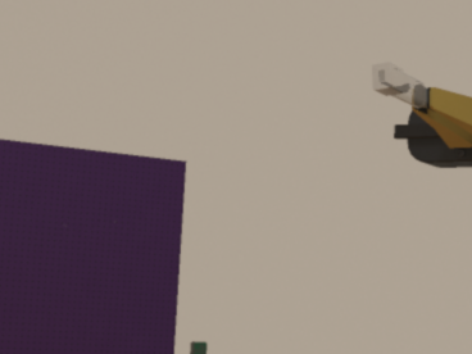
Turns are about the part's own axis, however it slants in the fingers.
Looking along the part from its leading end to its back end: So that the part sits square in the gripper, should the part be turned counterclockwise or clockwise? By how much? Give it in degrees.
5° clockwise

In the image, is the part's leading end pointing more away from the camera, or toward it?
Toward

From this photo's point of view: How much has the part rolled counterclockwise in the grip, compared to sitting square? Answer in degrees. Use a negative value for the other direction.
+5
